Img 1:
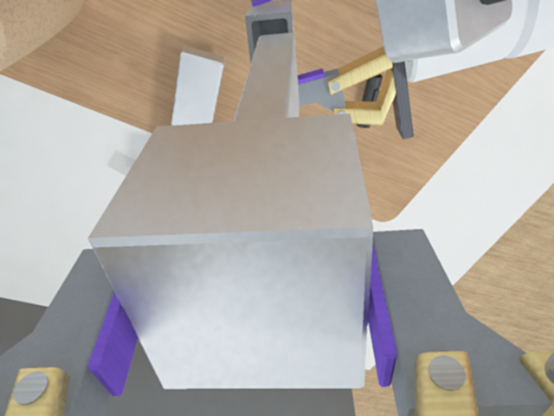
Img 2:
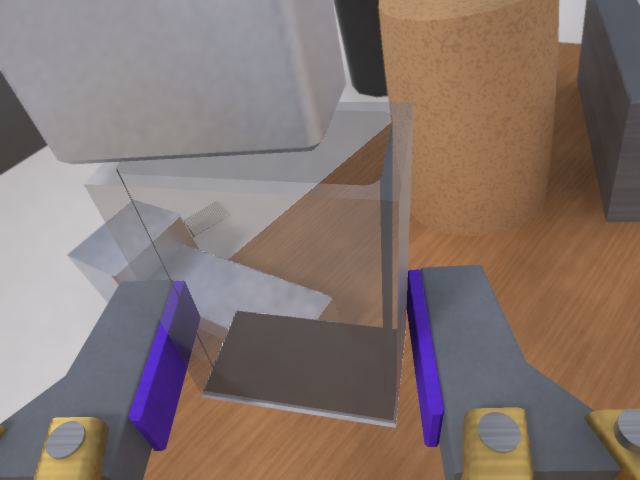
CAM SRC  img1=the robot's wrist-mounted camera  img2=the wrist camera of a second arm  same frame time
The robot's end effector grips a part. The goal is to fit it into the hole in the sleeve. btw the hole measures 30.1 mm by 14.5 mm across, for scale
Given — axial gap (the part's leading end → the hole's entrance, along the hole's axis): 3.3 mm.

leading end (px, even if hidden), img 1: (279, 71)
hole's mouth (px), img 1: (272, 59)
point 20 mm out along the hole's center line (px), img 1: (270, 71)
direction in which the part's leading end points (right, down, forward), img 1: [0.05, -0.61, 0.79]
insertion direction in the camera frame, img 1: [0.03, -0.53, 0.85]
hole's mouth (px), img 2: (256, 141)
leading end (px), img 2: (205, 127)
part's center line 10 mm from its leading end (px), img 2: (169, 34)
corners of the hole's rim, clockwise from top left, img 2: (166, 108), (394, 111), (379, 186), (110, 173)
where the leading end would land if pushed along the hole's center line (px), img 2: (213, 153)
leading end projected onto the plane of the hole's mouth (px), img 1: (279, 69)
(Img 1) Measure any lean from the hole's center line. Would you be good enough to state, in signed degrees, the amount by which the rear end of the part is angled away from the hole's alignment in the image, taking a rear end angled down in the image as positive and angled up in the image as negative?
+5.8°
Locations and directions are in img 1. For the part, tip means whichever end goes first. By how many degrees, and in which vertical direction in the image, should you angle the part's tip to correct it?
5.8° down
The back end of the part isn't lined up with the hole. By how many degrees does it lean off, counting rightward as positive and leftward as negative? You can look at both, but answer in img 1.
-1.6°
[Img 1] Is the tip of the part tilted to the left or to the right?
The tip is tilted to the right.
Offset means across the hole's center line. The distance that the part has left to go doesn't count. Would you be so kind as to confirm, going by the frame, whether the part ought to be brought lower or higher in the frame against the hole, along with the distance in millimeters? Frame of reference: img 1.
Higher, 4.2 mm
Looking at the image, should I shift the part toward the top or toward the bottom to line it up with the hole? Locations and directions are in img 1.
Shift it toward the top of the image.
